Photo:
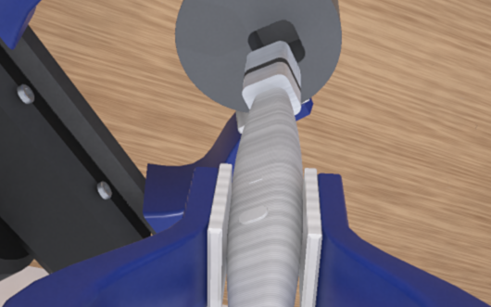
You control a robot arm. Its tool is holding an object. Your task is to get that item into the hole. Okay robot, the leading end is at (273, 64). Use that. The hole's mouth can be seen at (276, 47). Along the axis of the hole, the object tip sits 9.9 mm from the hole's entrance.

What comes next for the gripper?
It's lined up and straight, so push it straight in.
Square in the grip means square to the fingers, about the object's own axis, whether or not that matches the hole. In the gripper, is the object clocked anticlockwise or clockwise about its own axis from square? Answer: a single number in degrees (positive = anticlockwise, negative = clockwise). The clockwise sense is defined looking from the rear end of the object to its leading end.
+27
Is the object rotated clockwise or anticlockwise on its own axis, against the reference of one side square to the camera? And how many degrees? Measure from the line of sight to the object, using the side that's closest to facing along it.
Anticlockwise, 27°
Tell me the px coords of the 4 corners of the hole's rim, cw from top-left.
(243, 35), (289, 17), (308, 59), (264, 76)
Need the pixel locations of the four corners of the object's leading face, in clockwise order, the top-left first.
(245, 54), (284, 38), (301, 74), (262, 89)
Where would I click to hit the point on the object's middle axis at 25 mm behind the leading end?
(270, 120)
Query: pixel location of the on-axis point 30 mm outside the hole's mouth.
(272, 110)
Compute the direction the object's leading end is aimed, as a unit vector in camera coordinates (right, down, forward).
[0.05, -0.59, 0.80]
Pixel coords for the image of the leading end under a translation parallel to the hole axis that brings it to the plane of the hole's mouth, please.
(274, 46)
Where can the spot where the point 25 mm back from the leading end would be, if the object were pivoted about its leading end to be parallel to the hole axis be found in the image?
(269, 121)
